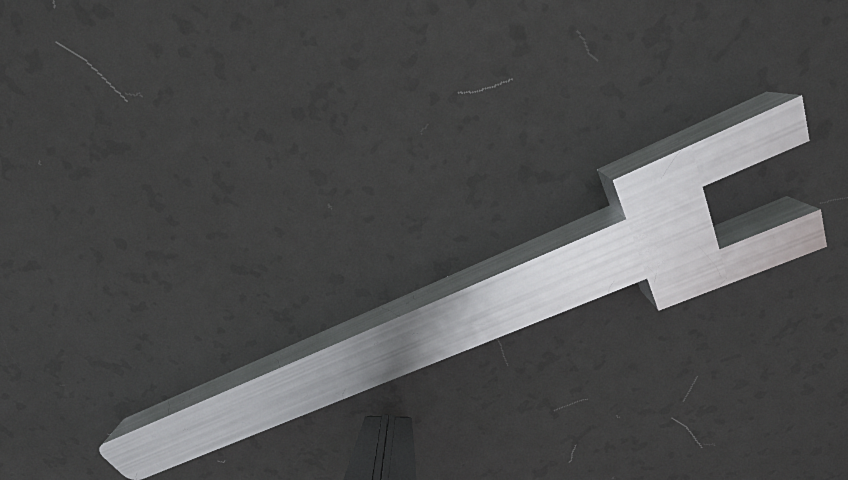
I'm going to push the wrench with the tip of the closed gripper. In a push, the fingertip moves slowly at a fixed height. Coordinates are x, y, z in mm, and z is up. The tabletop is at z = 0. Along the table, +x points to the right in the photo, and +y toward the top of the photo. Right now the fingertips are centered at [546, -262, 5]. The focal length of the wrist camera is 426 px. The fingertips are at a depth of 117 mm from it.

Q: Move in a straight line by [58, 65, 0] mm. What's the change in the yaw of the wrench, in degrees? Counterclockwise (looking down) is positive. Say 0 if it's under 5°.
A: 10

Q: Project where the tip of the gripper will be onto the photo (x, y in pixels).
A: [650, 200]

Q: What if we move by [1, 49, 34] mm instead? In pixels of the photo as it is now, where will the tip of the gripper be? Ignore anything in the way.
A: [366, 365]
